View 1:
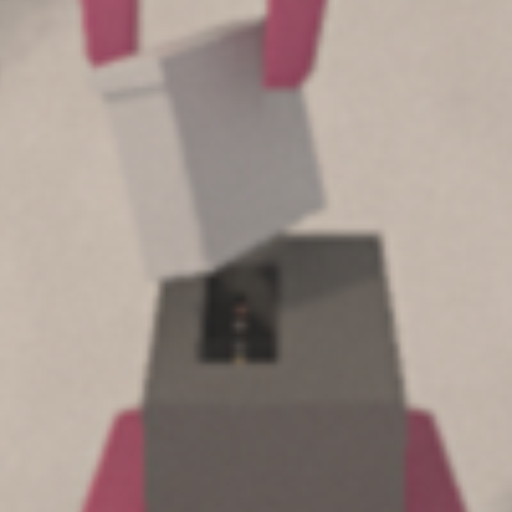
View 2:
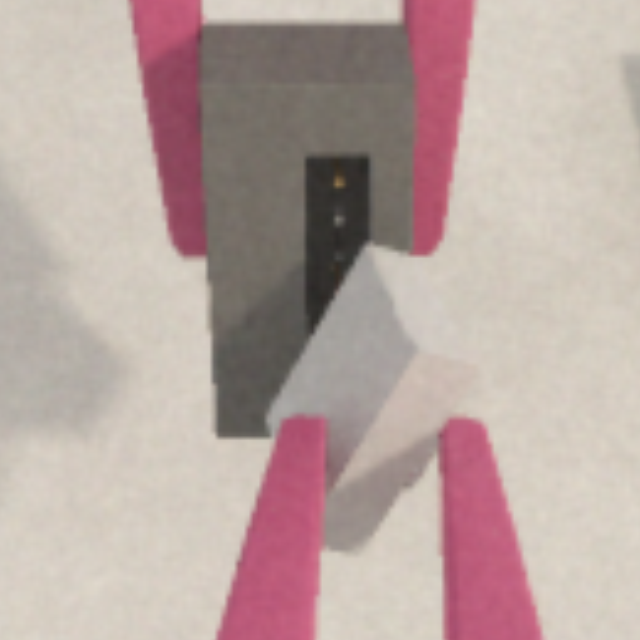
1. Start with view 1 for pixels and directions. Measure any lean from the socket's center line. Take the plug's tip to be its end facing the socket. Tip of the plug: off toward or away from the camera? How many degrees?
Toward, 9.1°
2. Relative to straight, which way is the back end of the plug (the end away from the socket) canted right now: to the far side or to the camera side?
Far side
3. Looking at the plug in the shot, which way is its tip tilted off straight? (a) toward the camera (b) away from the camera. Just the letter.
a
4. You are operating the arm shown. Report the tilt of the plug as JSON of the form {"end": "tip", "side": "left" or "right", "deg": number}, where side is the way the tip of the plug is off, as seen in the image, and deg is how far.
{"end": "tip", "side": "right", "deg": 12.0}
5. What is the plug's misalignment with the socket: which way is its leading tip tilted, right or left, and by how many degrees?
Right, 12.0 degrees
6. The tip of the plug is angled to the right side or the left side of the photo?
It is angled to the right side.
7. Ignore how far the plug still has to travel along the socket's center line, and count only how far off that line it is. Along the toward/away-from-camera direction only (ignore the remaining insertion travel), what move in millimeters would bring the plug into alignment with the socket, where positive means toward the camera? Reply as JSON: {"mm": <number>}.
{"mm": 7}
